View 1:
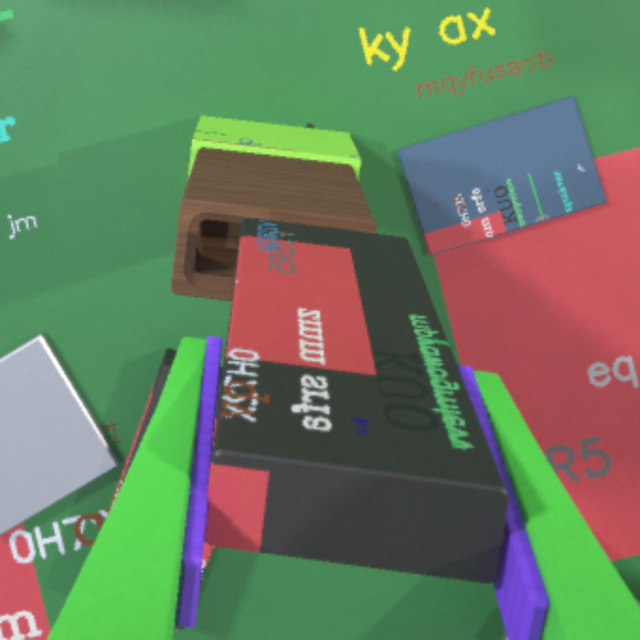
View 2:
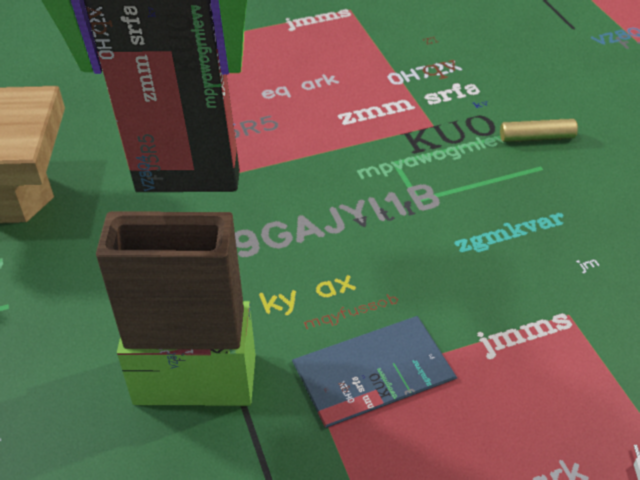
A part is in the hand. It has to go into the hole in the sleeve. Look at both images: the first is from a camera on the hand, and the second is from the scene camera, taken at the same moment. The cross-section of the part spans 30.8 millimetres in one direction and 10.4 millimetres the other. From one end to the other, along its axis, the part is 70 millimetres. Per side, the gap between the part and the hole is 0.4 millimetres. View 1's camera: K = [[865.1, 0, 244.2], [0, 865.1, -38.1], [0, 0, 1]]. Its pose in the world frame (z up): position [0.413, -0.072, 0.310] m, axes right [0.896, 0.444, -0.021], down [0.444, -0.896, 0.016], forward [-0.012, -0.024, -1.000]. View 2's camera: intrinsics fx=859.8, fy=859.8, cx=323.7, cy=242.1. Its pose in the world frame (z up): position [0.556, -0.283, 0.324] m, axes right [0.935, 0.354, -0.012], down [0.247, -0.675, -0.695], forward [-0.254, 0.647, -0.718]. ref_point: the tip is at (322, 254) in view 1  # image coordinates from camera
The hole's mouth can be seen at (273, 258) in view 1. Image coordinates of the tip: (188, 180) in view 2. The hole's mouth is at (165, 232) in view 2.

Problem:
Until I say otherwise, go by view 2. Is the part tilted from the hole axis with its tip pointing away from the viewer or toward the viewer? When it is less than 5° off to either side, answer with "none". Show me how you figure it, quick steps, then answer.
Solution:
Tip at (188, 180)
50 mm back along its center line: (159, 40)
If it were straight, that would be at (163, 36)
The difference has a component of 3.6 px toward the viewer
At about 2.11 px/mm, that's 3.6 / 2.11 = 1.7 mm
Its back end leans asin(1.7 / 50) = 2° that way, so its tip points away from the viewer
Answer: none
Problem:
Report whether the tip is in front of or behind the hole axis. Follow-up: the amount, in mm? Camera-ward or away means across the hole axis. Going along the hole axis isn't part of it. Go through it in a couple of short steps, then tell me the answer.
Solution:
View 2: tip at (188, 180), hole at (165, 232)
View 1: tip at (322, 254), hole at (273, 258)
Let g be the gap along the axis, d the offset away from view 2's camera, and s the offset to the right in view 2
s ≈ 9.5 mm
In view 2 it looks 14.1 mm out along the axis: 0.72 g + 0.7 d - 0.02 s = 14.1
In view 1 it looks -0.5 mm out along the axis: 0.34 g - 0.93 d - 0.1 s = -0.5
Solving: g = 15.0 mm, d = 5.0 mm
Answer: 5.0 mm behind
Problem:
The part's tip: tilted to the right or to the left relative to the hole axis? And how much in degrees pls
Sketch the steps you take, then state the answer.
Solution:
Tip at (188, 180)
50 mm back along its center line: (159, 40)
If it were straight, that would be at (163, 36)
The difference has a component of 4.9 px to the left
At about 3.91 px/mm, that's 4.9 / 3.91 = 1.3 mm
Its back end leans asin(1.3 / 50) = 1° that way, so its tip points to the right
Answer: 1° right
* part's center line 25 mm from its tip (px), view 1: (329, 317)
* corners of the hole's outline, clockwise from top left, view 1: (198, 221), (354, 240), (348, 295), (192, 276)
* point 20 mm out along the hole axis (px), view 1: (275, 298)
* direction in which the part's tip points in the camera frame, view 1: [0.04, -0.05, 1.00]
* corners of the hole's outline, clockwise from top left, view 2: (117, 220), (218, 220), (214, 246), (111, 246)
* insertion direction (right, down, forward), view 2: [0.01, 0.70, 0.72]
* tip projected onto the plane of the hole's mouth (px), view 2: (194, 216)
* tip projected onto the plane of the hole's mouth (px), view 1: (317, 227)
